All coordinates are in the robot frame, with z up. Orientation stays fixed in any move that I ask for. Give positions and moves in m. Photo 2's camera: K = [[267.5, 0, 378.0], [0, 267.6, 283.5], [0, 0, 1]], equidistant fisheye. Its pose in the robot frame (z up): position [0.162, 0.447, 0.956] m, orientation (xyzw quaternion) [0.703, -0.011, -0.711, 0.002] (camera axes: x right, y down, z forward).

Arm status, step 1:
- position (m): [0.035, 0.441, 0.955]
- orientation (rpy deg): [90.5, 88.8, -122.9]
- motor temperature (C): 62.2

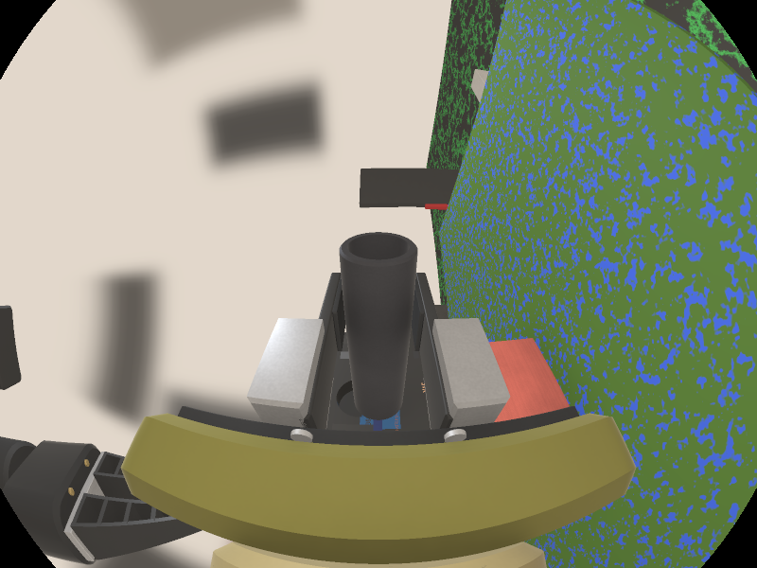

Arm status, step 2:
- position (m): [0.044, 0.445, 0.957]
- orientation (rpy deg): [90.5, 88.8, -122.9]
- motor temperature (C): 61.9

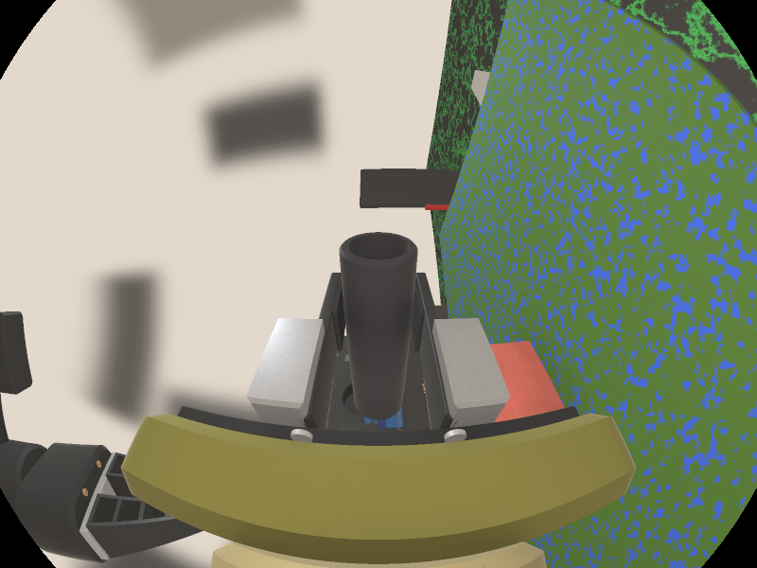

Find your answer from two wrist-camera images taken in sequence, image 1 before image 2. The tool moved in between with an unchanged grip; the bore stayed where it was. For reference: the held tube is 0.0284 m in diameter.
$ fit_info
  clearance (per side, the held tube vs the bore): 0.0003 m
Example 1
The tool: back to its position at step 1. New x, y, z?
[0.035, 0.441, 0.955]
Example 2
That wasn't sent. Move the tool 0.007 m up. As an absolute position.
[0.044, 0.445, 0.964]
